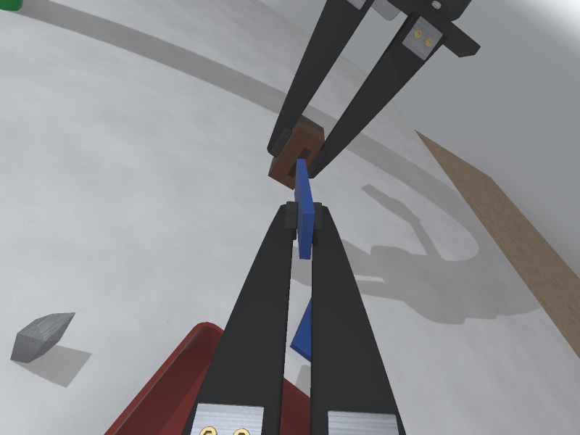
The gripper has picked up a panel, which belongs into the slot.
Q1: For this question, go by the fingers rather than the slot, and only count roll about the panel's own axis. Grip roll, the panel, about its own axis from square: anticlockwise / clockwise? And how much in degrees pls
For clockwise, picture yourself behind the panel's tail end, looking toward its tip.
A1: Clockwise, 2 degrees

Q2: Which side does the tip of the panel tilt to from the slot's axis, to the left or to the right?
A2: Left

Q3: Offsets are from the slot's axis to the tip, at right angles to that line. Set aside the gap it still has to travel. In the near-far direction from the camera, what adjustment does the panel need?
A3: Move it farther from the camera.

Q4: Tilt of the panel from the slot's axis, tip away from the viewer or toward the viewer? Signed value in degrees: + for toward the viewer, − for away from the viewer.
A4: -3

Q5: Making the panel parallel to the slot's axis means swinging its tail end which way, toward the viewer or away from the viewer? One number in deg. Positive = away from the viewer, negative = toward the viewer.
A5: 3

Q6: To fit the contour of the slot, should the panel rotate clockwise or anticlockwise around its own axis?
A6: Clockwise

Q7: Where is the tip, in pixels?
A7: (299, 176)

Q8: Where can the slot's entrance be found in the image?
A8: (299, 163)

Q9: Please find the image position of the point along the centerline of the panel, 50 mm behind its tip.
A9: (304, 214)

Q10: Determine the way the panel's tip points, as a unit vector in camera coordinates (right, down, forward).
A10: [-0.01, -0.43, 0.90]

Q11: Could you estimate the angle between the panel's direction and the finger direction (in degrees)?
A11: 13 degrees

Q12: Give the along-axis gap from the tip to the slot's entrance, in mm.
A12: 26.8 mm

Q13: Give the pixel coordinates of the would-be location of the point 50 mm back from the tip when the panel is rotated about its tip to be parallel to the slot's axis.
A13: (296, 218)

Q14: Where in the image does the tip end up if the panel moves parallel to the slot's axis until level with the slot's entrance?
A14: (300, 160)
